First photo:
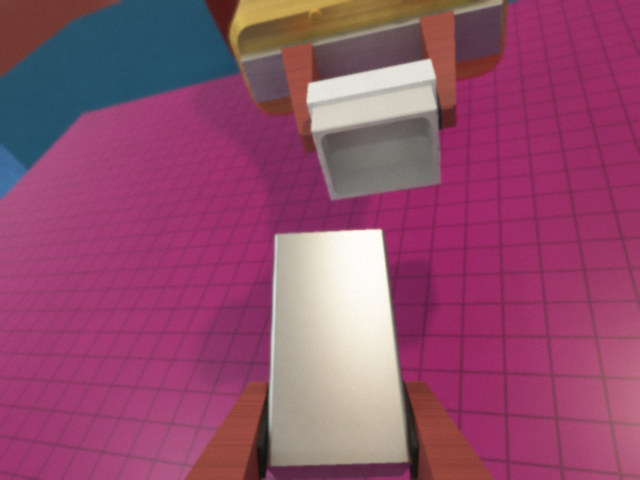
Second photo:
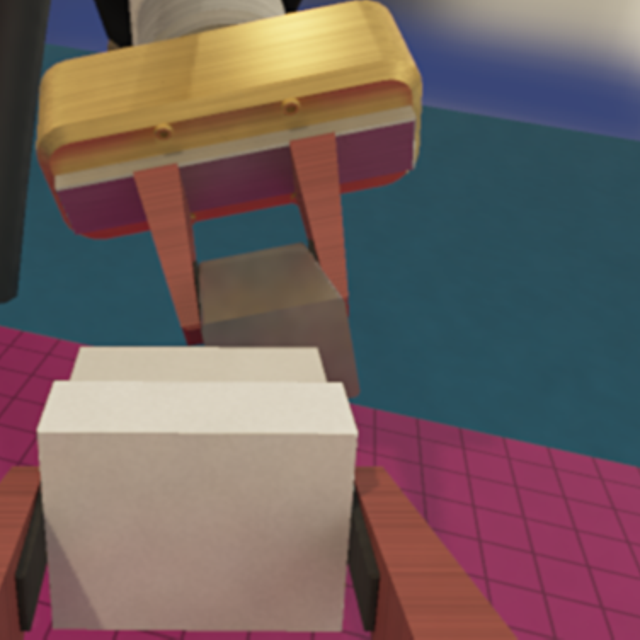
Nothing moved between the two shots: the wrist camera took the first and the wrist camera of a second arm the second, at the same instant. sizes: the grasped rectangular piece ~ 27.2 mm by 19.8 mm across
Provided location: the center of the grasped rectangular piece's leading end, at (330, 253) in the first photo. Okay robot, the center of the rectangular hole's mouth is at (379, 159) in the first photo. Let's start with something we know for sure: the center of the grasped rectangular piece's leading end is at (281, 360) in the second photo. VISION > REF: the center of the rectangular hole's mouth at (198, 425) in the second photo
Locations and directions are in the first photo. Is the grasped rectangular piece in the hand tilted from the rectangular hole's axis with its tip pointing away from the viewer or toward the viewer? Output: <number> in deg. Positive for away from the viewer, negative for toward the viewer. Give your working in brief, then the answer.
If it were straight, the grasped rectangular piece would be seen about 49° from end-on
It's seen about 58° from end-on
Its rear end leans 58 - 49 = 9° away from the viewer, so its tip points toward the viewer
Answer: -9

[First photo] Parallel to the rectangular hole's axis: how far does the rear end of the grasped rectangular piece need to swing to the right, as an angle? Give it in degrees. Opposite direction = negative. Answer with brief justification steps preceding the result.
Tip at (330, 253)
50 mm back along its center line: (338, 462)
If it were straight, that would be at (326, 452)
The difference has a component of 10.3 px to the right
At about 5.08 px/mm, that's 10.3 / 5.08 = 2.0 mm
Its rear end leans asin(2.0 / 50) = 2° that way, so its tip points to the left
Answer: -2

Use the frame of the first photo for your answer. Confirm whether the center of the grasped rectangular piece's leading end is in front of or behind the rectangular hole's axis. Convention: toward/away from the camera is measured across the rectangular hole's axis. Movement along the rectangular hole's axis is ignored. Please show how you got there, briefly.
The first photo: tip at (330, 253), rectangular hole at (379, 159)
The second photo: tip at (281, 360), rectangular hole at (198, 425)
Let g be the gap along the axis, d the offset away from the first photo's camera, and s the offset to the right in the first photo
s ≈ -14.4 mm
In the first photo it looks 23.0 mm out along the axis: 0.62 g + 0.79 d + 0.07 s = 23.0
In the second photo it looks 12.1 mm out along the axis: 0.55 g - 0.82 d - 0.14 s = 12.1
Solving: g = 29.3 mm, d = 7.4 mm
Answer: Behind

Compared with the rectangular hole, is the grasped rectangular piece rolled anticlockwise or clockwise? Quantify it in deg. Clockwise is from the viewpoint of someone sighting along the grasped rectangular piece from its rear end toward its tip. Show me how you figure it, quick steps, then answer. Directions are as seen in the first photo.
Across its tip, its midline runs from (278, 255) to (381, 251)
Matched to the rectangular hole, that would run from (280, 260) to (381, 246)
So it's rolled about 11° clockwise
Answer: 11° clockwise

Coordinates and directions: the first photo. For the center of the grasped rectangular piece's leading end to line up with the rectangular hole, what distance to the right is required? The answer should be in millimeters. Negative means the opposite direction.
14.4

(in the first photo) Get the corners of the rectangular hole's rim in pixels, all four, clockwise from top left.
(318, 135), (430, 115), (435, 181), (335, 196)

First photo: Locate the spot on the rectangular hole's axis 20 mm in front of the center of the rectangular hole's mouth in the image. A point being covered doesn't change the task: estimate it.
(383, 206)

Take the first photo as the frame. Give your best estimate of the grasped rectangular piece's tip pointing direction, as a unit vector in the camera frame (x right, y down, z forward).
[-0.02, -0.83, 0.56]

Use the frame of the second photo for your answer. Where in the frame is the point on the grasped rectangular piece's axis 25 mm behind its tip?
(268, 321)

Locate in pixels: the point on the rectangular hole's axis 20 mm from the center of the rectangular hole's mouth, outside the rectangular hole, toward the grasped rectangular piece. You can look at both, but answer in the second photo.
(199, 360)

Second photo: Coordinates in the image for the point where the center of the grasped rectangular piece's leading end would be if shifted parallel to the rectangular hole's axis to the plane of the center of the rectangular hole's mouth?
(298, 454)

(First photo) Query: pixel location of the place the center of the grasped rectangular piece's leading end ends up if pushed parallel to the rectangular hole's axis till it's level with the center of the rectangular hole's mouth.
(331, 180)

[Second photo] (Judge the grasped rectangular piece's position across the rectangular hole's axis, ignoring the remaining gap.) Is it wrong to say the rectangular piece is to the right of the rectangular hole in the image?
No

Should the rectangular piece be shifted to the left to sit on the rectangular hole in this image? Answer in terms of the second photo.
Yes

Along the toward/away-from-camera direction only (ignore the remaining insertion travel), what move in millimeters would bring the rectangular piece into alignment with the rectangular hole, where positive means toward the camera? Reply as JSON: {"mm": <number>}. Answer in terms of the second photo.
{"mm": 6.6}

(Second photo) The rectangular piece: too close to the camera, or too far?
Too far
